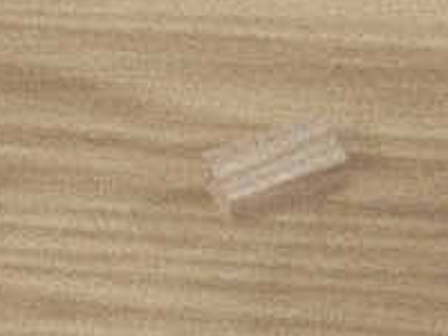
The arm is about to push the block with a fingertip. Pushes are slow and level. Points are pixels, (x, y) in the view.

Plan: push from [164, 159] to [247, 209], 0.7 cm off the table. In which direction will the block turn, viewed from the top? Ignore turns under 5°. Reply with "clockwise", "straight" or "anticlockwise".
anticlockwise
